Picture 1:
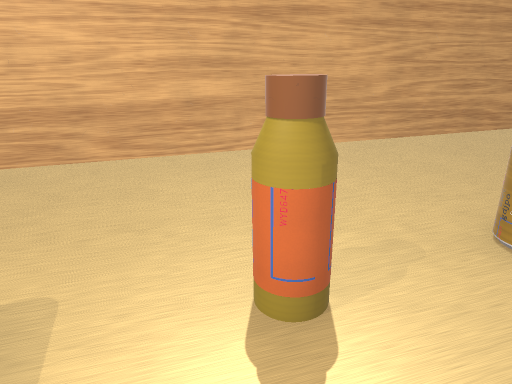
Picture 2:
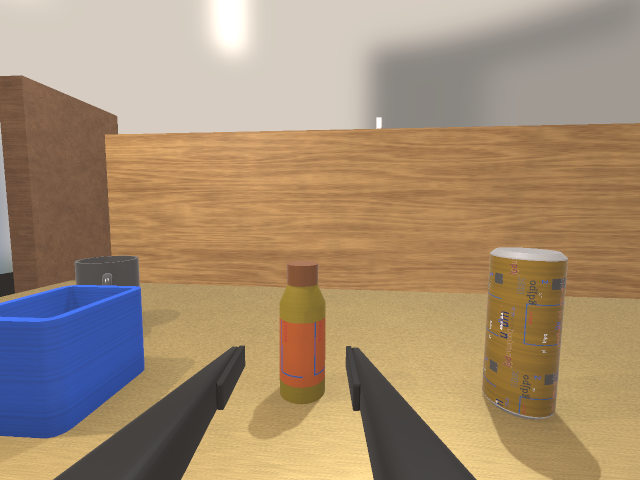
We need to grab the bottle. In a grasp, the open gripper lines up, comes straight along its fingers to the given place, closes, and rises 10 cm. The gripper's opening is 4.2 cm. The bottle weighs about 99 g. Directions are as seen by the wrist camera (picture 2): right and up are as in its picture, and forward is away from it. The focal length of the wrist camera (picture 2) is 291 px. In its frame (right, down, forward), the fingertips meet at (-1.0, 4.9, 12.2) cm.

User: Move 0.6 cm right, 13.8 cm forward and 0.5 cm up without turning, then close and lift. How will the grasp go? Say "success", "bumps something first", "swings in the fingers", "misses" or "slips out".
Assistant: bumps something first

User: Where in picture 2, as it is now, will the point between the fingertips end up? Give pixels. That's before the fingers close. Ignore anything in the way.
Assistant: (315, 289)

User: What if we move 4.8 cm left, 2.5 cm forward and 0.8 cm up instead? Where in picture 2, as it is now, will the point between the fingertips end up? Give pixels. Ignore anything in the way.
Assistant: (203, 320)

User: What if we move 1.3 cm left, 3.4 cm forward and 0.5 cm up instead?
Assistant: (276, 322)
